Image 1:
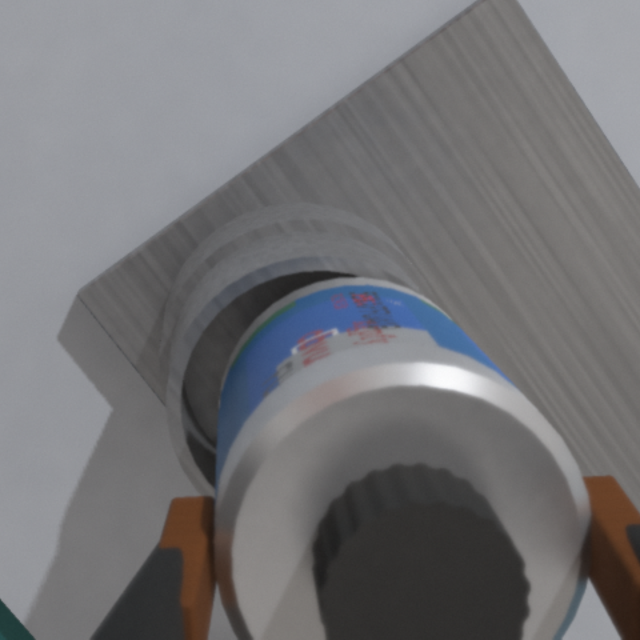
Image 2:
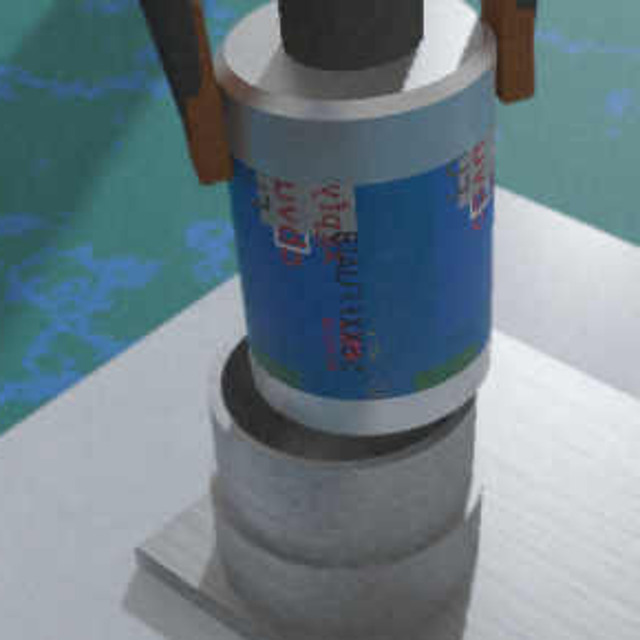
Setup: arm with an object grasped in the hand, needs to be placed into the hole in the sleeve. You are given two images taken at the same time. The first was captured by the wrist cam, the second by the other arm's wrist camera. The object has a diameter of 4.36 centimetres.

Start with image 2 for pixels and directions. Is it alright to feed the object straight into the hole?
Not yet. Tilt the object's back end 3° nearer to the camera, pivoting on its leading end. Shift the object 5.4 mm to the left and 1.1 mm nearer to the camera. Then slide it straight in.
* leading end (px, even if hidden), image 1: (351, 405)
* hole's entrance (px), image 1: (317, 403)
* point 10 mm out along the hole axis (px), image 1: (323, 423)
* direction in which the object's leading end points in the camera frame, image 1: [-0.06, -0.15, 0.99]
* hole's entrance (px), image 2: (342, 377)
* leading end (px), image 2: (371, 366)
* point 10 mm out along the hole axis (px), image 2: (340, 333)
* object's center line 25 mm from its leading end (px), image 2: (364, 248)
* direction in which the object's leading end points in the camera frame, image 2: [0.09, 0.70, 0.71]
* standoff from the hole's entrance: 1.3 mm
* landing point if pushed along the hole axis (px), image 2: (371, 372)
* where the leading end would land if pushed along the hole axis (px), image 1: (350, 403)

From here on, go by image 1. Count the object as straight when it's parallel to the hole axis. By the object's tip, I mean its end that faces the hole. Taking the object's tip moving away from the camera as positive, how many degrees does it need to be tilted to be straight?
-3°

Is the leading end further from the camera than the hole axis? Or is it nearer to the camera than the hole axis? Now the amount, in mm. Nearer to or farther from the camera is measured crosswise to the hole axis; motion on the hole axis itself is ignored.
further, 1.8 mm
